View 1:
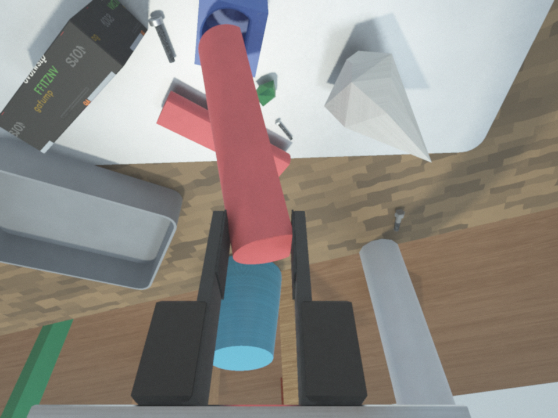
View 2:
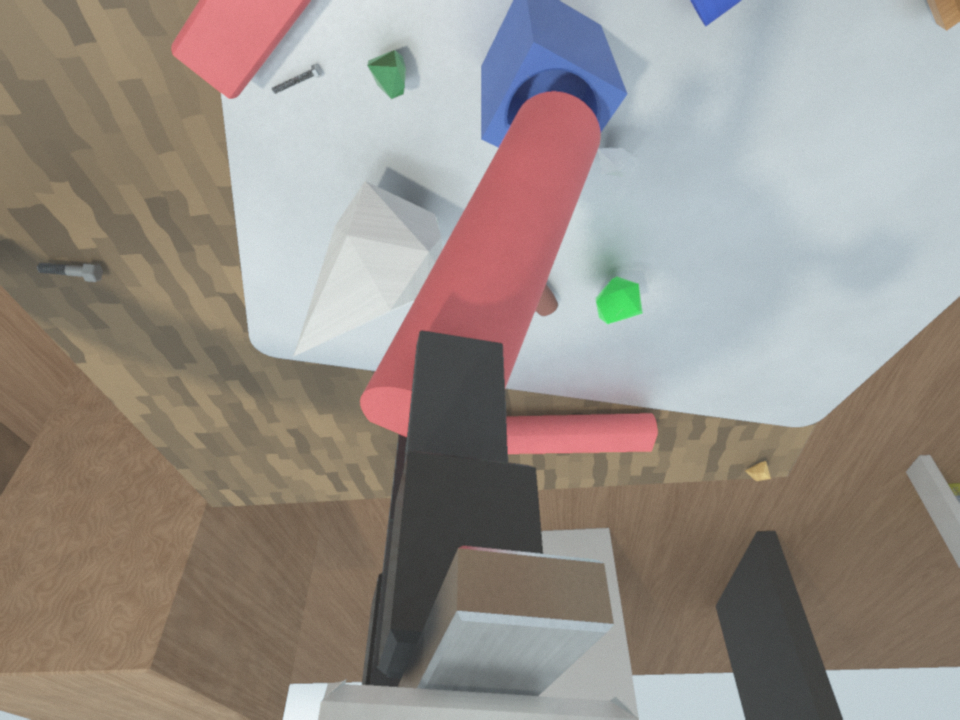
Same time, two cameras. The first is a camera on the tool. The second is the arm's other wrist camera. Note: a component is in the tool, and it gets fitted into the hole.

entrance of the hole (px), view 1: (229, 39)
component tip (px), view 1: (225, 49)
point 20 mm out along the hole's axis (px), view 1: (227, 54)
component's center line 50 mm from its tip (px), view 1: (242, 123)
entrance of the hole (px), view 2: (552, 117)
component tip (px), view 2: (556, 133)
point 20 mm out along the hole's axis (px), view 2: (557, 147)
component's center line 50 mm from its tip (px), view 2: (508, 236)
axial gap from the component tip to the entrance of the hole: 13 mm
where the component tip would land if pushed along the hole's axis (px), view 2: (553, 114)
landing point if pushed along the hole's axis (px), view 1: (227, 40)
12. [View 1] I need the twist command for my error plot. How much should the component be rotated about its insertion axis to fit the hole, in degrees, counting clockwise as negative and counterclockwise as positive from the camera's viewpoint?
-14.0°
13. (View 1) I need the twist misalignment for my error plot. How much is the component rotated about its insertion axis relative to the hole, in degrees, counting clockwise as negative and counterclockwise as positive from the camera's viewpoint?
14.0°
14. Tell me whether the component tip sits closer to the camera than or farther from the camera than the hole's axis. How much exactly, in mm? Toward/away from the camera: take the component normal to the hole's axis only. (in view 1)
0 mm
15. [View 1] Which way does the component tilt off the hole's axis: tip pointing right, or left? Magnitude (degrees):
left, 14.5 degrees
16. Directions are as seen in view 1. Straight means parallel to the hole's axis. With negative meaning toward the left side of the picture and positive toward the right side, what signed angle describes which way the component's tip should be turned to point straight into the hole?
+14.5°
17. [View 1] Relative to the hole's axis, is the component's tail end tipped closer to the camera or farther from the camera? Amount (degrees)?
farther, 14.7 degrees
